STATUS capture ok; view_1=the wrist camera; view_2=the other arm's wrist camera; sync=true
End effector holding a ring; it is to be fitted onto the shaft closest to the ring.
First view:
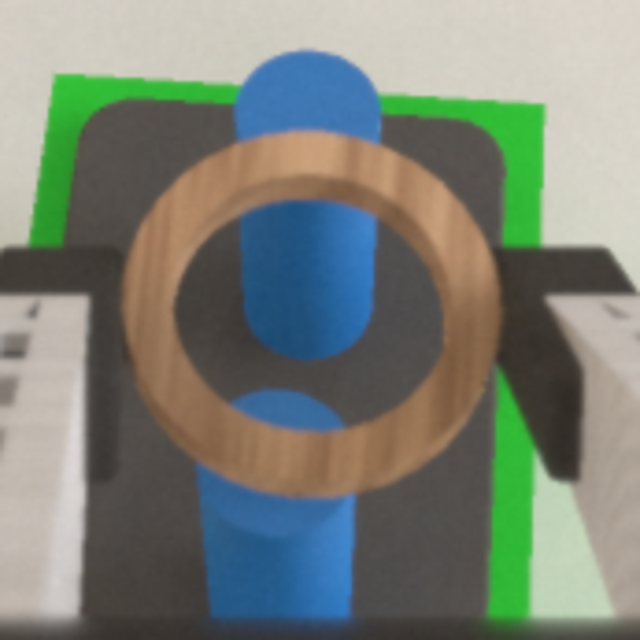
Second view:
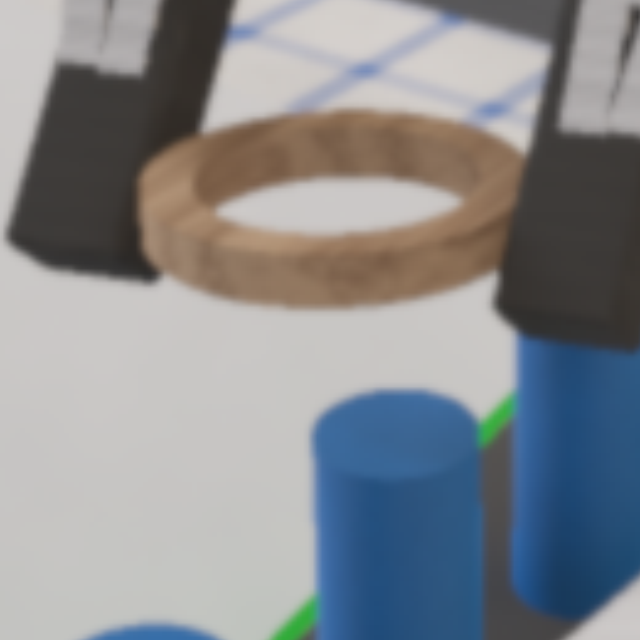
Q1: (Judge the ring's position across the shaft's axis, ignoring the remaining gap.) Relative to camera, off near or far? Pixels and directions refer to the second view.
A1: Near
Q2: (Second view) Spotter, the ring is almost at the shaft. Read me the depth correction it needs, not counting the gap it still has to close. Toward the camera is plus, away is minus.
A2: -1.5 mm
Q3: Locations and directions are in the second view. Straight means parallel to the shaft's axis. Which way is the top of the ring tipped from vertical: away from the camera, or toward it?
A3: away
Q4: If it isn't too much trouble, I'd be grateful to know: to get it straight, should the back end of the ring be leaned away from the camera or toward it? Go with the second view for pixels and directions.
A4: Toward
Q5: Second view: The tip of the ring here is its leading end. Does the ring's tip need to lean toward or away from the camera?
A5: It needs to lean away from the camera.
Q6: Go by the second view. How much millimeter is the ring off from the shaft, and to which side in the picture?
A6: 3.4 mm to the left
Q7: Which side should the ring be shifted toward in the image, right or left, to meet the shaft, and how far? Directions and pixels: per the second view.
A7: Right, 3.4 mm
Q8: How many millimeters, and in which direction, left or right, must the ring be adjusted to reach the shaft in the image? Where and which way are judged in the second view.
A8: 3.4 mm, right
